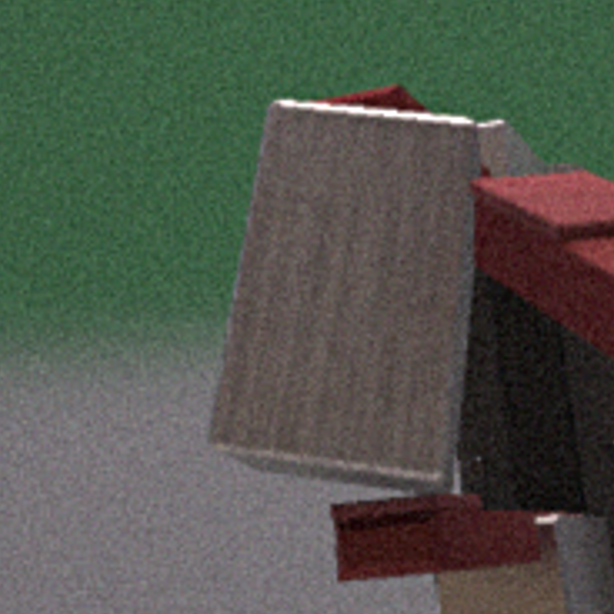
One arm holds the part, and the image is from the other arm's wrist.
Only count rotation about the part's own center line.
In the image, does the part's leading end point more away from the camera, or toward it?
toward

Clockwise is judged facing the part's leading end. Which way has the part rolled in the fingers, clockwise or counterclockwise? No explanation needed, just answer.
clockwise
